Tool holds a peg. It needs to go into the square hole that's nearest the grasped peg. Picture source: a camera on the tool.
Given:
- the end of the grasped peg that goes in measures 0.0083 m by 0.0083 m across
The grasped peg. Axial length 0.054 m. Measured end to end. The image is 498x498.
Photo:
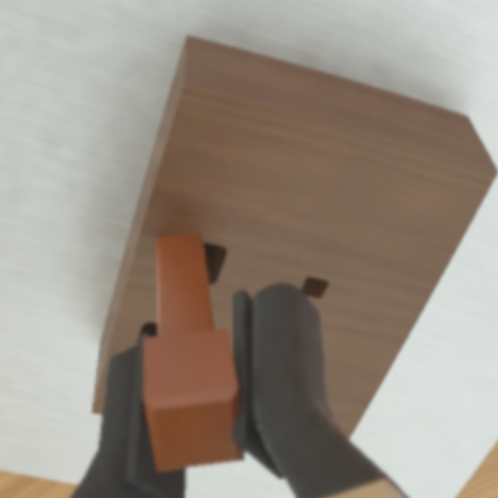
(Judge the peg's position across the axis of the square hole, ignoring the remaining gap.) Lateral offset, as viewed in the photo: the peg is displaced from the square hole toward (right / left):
Left
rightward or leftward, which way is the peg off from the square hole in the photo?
leftward
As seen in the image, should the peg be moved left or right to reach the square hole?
Right
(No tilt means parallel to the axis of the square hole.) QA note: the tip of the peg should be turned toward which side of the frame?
Right
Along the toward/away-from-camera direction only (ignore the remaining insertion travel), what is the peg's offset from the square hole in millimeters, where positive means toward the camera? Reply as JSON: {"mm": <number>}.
{"mm": 3}
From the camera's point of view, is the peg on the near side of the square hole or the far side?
The near side.
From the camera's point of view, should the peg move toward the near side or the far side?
Toward the far side.
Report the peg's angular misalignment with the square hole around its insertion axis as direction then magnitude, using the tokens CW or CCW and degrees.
CCW 21.0
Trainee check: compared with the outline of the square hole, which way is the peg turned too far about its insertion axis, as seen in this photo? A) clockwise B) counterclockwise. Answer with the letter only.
B
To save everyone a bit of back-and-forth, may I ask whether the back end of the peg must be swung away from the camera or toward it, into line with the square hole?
Away
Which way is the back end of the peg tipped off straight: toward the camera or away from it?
The back end is tipped toward the camera.
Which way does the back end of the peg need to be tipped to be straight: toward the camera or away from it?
The back end needs to be tipped away from the camera.
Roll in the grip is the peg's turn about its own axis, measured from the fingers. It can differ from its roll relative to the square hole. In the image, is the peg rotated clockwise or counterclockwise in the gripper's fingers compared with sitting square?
clockwise
